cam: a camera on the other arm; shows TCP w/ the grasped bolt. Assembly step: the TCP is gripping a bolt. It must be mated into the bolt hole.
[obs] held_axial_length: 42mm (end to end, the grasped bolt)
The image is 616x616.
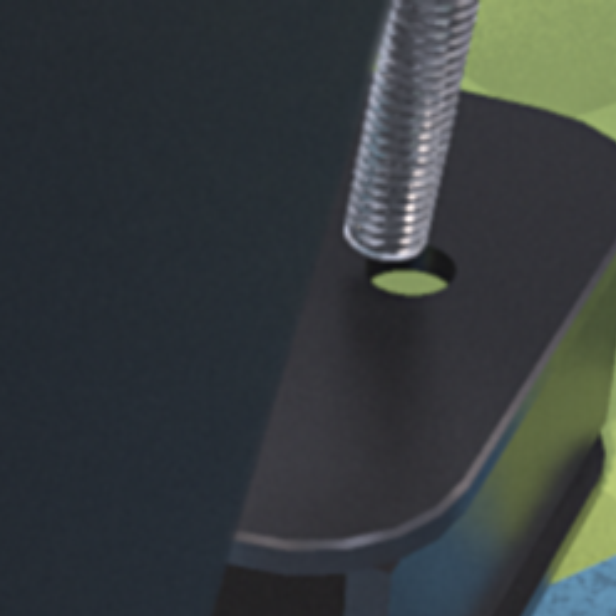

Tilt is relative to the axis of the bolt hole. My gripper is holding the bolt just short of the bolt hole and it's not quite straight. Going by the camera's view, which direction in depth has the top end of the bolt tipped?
Toward the camera

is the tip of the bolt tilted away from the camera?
yes

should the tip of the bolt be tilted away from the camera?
no

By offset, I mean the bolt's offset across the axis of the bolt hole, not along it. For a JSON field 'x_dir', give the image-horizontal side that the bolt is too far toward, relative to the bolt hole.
left

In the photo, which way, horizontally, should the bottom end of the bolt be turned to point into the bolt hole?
Right
